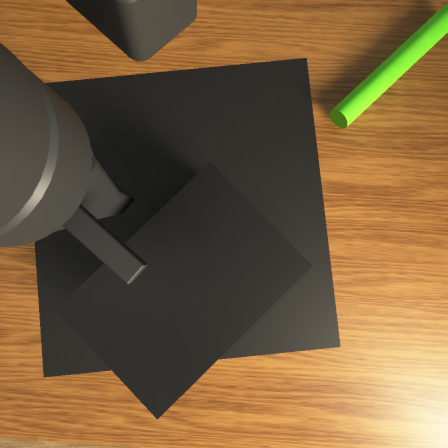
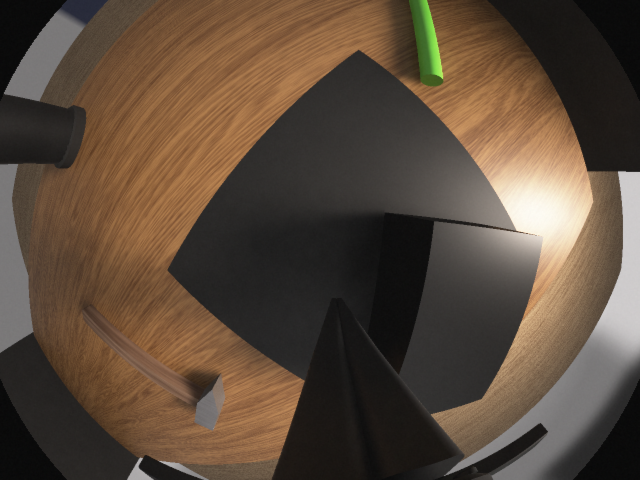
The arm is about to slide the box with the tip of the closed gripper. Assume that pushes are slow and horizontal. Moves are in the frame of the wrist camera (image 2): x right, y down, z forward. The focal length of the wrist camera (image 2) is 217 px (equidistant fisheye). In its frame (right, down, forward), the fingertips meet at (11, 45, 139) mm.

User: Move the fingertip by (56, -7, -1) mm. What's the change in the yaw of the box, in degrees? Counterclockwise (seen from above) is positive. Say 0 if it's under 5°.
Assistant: -8

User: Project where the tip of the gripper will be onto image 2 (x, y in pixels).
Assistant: (415, 294)

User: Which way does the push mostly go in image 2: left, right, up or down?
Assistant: right

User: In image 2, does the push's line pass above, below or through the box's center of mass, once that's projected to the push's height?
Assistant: Above it
